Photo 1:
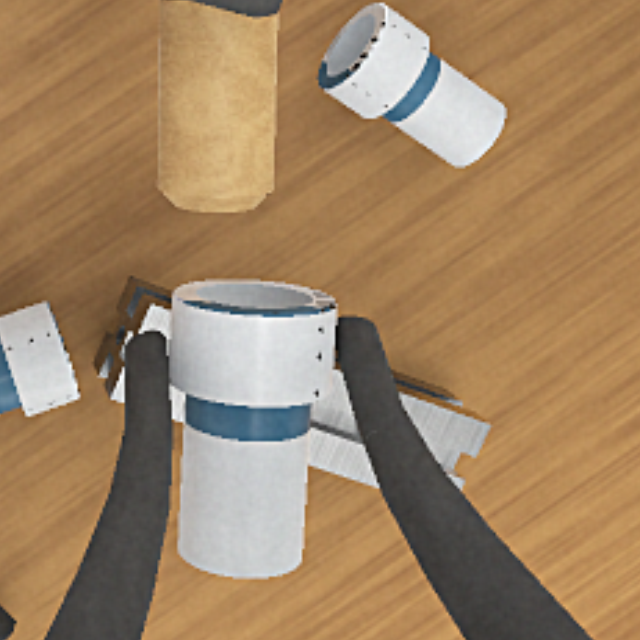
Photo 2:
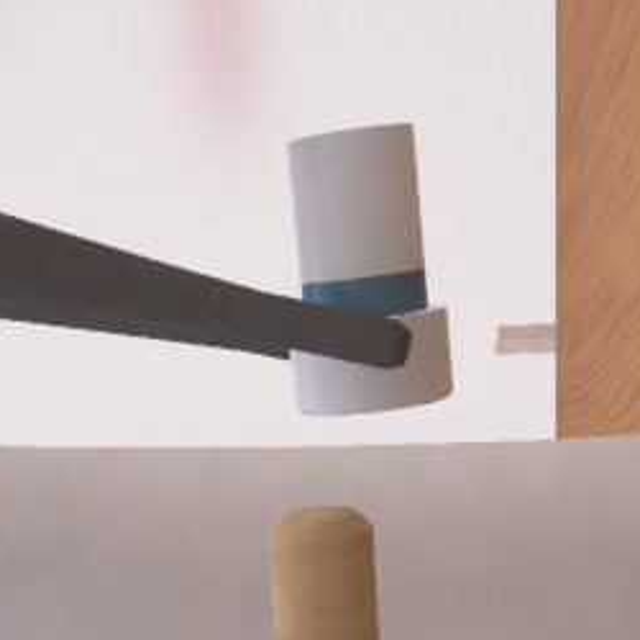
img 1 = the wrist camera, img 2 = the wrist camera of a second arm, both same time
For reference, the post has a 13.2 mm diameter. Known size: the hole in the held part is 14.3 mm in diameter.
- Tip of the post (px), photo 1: (214,204)
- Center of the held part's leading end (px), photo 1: (254,295)
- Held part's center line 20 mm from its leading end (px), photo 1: (245,452)
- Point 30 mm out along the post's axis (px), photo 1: (210,452)
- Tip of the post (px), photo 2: (319,512)
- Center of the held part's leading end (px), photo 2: (374,401)
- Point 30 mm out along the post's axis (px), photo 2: (304,270)
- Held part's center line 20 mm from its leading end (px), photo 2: (359,242)
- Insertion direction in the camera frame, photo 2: [0.08, 0.98, 0.18]
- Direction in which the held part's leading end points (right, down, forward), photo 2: [0.13, 0.97, 0.22]
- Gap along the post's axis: 12.9 mm
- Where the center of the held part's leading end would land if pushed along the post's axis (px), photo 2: (379,500)
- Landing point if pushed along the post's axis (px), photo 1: (256,192)
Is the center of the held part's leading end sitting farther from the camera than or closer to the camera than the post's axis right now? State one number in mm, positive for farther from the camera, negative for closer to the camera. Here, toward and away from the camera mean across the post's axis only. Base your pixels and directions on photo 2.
6.3
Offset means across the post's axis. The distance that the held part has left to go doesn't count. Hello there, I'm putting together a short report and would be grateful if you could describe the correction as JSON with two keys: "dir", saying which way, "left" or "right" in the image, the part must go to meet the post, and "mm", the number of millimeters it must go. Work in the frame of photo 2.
{"dir": "left", "mm": 7.7}
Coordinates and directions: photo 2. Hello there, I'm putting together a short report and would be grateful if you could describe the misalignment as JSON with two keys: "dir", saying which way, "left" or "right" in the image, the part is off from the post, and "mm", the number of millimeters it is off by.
{"dir": "right", "mm": 7.7}
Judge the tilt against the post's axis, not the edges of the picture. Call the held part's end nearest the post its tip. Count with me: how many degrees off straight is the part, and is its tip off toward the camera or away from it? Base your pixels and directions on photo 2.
2 degrees, away from the camera.
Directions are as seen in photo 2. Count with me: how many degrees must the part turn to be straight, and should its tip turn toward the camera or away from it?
2 degrees, toward the camera.
